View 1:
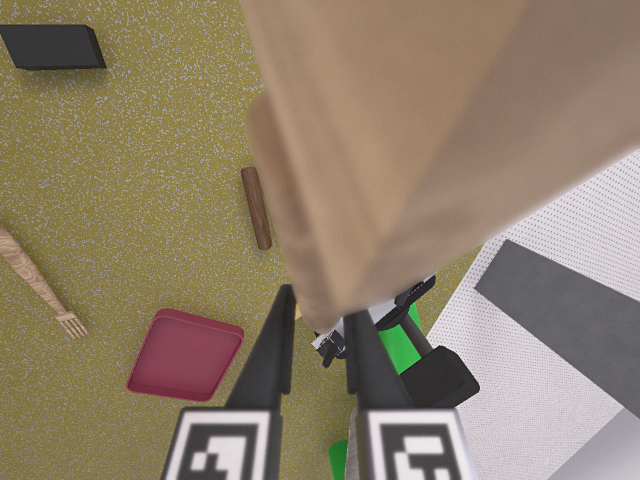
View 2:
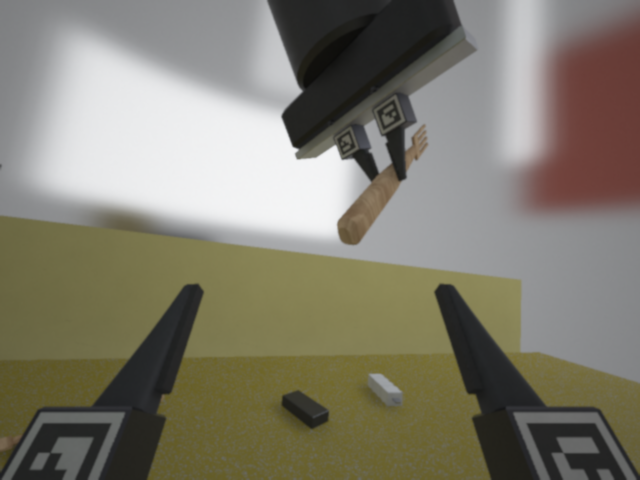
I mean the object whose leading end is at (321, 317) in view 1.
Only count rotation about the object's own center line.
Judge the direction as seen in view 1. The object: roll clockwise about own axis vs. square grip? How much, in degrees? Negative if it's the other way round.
-17
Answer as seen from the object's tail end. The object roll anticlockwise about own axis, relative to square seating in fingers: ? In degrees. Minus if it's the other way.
17
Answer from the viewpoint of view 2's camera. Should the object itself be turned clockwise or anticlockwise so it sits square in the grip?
anticlockwise
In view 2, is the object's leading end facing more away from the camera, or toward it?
toward
